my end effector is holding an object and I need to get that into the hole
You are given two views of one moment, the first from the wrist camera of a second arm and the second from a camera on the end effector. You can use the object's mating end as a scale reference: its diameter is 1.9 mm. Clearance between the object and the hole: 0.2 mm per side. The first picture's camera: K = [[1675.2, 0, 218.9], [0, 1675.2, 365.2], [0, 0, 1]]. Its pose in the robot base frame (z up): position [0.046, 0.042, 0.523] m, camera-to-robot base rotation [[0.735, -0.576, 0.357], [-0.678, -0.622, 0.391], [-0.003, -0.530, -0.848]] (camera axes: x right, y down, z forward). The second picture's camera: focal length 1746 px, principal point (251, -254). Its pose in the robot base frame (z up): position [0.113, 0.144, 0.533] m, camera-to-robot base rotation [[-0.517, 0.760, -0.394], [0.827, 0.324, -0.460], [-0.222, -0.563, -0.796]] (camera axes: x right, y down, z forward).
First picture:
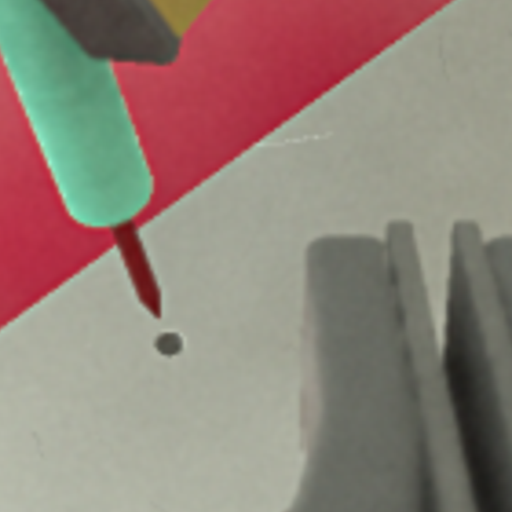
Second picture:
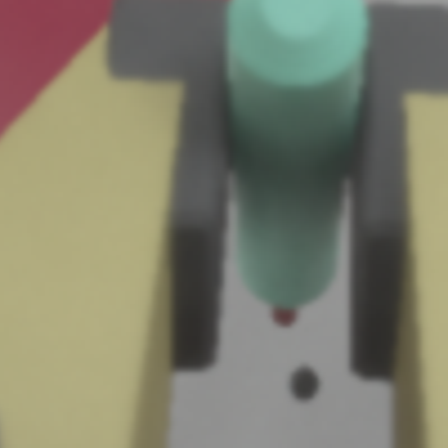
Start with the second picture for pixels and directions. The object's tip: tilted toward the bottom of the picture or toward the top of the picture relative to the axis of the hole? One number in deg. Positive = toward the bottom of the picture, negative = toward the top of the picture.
-1

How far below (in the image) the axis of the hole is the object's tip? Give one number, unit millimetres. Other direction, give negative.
-2

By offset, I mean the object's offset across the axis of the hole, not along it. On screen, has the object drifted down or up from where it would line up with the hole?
Up

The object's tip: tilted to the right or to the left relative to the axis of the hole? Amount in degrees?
13° left

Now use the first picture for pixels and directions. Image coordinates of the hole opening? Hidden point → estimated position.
(169, 342)

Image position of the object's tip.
(158, 318)

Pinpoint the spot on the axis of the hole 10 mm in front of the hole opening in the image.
(166, 276)

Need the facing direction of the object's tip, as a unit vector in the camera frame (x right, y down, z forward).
[0.21, 0.58, 0.79]

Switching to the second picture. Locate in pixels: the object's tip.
(284, 325)

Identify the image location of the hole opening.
(303, 383)

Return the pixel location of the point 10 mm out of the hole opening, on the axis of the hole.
(275, 345)

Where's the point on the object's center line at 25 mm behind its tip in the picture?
(289, 206)

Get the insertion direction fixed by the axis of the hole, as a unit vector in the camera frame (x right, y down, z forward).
[0.22, 0.56, 0.80]

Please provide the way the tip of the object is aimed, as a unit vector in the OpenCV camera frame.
[0.00, 0.56, 0.83]

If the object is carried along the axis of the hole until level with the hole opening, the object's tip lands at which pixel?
(303, 353)

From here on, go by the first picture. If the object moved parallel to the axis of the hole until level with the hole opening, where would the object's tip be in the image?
(161, 363)

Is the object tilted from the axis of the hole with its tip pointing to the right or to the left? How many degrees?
12° right

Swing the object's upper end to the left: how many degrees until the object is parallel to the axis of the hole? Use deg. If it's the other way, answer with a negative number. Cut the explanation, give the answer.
-12
